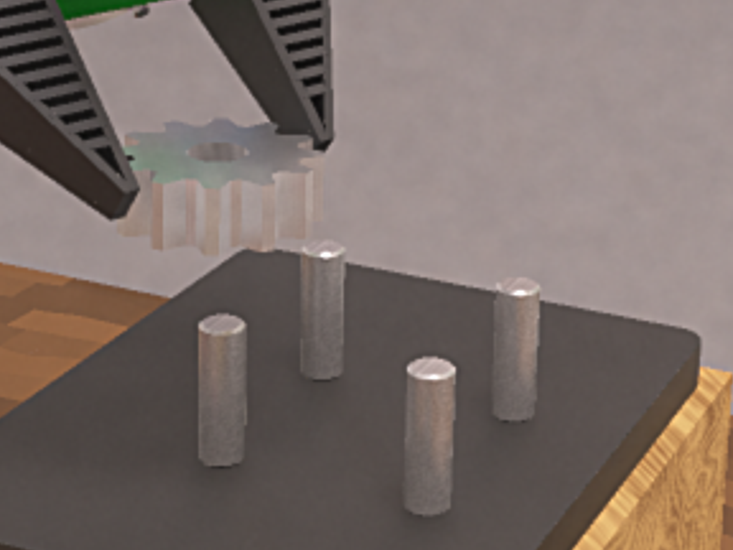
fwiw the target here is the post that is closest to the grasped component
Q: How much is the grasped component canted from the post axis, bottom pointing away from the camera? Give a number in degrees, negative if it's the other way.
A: 0
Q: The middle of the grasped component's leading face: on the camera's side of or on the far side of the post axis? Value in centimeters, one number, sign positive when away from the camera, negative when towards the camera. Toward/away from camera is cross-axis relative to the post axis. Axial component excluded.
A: 0.08
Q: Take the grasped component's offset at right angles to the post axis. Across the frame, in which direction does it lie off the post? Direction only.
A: left
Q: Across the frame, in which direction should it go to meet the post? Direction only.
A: right
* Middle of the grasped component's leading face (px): (216, 216)
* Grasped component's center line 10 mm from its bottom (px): (217, 179)
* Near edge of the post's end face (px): (222, 330)
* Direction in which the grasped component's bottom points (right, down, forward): [-0.04, 0.96, 0.29]
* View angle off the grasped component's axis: 69 degrees
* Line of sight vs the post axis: 66 degrees
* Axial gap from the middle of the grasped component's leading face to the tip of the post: 2.89 cm
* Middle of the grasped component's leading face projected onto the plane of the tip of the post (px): (216, 321)
